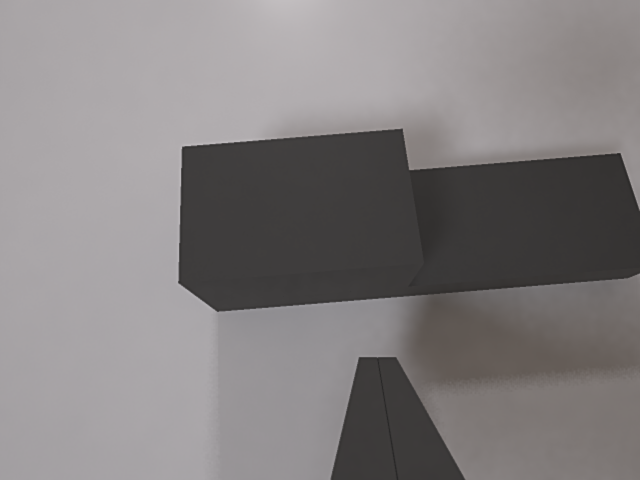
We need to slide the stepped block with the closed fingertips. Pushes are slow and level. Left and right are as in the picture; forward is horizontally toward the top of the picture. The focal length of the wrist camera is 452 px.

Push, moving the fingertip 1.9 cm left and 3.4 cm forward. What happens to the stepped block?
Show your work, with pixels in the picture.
The push goes from [375, 381] to [295, 241].
In the picture, it goes mostly up.
The center of mass is at [371, 227]. Projected to the push's height, it's at [375, 208].
The push's line passes left of the center of mass.
Pushing up, left of the center of mass, turns it clockwise.
Answer: It slides, and turns clockwise by about 15° (seen from above).
